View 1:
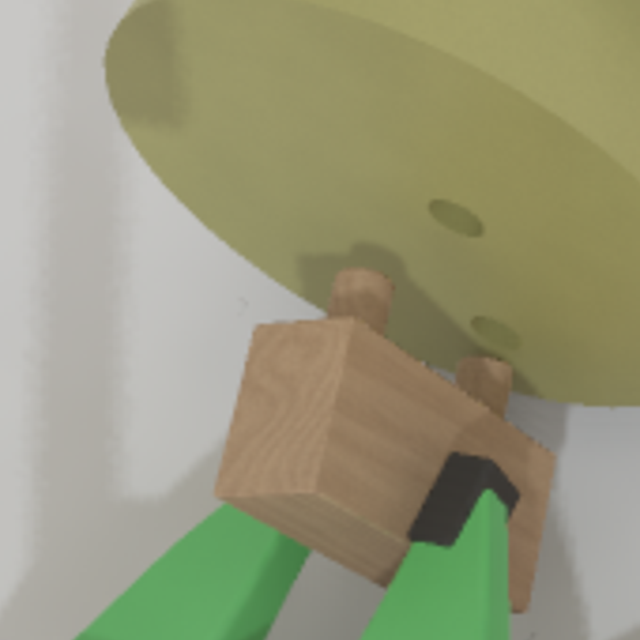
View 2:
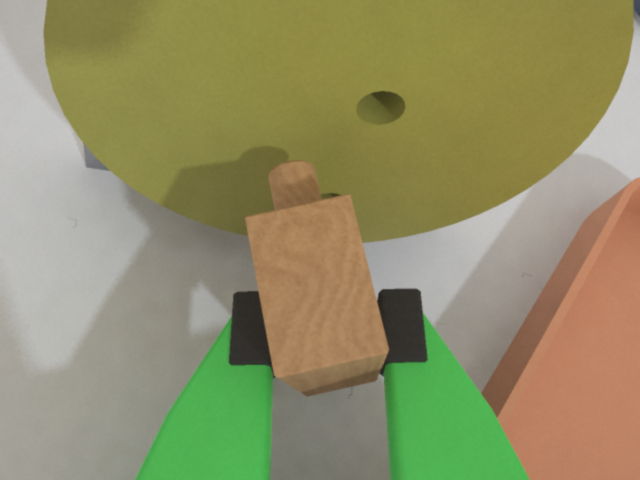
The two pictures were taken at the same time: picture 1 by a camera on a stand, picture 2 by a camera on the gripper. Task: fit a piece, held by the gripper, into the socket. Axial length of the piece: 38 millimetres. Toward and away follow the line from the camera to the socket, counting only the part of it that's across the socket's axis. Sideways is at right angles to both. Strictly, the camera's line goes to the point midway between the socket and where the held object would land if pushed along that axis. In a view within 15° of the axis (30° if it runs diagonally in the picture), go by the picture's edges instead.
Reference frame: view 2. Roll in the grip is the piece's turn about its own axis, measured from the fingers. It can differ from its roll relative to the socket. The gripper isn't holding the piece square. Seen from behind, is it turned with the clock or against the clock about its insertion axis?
It's turned against the clock.
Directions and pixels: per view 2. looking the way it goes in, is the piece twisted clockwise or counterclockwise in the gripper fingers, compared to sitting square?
counterclockwise
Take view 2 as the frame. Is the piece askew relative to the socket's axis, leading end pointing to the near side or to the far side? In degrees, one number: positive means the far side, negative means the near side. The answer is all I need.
-11
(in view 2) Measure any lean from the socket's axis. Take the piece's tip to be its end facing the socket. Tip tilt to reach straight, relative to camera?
11° away from the camera.
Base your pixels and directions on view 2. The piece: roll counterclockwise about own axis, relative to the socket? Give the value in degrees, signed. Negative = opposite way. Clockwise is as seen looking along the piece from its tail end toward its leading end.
+20
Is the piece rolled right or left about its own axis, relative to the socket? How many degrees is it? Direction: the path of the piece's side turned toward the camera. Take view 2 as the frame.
left, 20°
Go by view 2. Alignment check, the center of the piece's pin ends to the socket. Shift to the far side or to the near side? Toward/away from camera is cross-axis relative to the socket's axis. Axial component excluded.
near side
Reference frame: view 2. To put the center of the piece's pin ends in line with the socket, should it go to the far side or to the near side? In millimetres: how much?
near side, 8.1 mm
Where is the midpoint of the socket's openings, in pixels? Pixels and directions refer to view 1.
(477, 278)
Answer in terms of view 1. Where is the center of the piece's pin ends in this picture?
(428, 322)
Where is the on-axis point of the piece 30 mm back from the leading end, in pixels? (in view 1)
(388, 508)
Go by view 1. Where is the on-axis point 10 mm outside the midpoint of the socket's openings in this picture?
(447, 332)
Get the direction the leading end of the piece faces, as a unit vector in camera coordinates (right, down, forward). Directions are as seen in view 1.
[0.11, -0.90, 0.43]
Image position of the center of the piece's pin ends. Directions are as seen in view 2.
(299, 202)
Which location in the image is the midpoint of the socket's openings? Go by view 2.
(352, 161)
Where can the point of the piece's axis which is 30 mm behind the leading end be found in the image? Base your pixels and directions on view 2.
(329, 340)
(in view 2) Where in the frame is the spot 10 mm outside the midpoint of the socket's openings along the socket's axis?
(353, 203)
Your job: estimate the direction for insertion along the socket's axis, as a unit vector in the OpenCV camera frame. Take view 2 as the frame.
[-0.01, -0.87, 0.49]
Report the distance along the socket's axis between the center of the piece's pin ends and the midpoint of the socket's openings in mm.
4.3 mm
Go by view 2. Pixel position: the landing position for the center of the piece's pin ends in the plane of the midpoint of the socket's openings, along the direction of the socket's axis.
(299, 185)
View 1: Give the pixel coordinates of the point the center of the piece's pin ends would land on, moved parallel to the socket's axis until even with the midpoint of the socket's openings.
(441, 299)
